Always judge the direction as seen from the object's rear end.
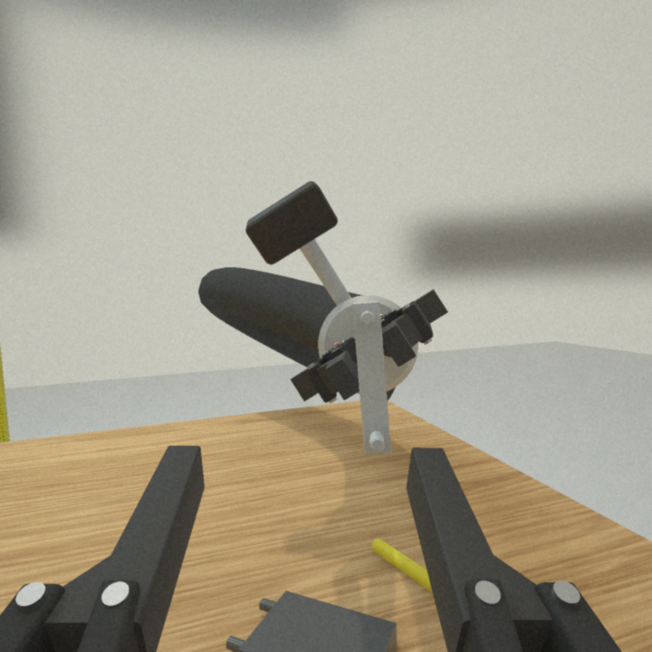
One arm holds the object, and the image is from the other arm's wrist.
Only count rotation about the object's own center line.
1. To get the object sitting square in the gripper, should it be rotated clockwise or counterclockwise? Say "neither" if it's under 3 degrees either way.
Clockwise
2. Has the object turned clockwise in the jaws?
No
